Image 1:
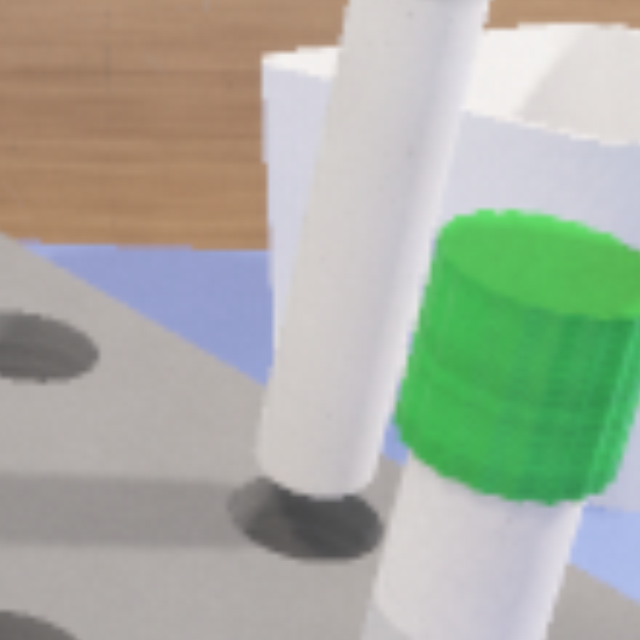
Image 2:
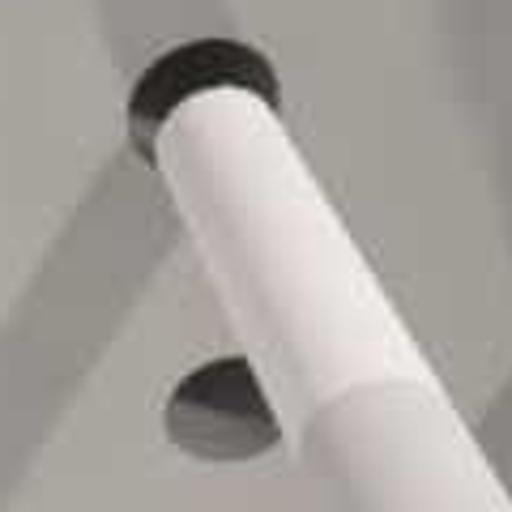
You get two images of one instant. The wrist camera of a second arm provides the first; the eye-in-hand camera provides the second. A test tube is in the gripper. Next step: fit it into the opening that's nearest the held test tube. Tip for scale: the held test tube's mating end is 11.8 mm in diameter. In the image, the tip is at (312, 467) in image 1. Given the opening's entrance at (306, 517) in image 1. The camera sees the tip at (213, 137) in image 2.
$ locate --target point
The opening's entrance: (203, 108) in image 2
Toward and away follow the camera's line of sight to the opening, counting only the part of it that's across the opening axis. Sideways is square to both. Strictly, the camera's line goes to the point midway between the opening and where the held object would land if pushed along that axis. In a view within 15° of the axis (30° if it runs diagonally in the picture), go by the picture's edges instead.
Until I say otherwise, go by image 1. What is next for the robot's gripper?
It's lined up and straight, so guide it straight in.
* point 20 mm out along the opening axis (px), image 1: (346, 339)
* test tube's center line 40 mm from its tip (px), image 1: (400, 82)
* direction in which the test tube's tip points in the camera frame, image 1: [-0.23, 0.86, 0.45]
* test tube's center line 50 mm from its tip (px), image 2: (378, 446)
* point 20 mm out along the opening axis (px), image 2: (255, 207)
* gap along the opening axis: 5.7 mm
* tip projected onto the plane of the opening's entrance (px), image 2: (199, 111)
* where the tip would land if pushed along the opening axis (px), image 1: (302, 516)
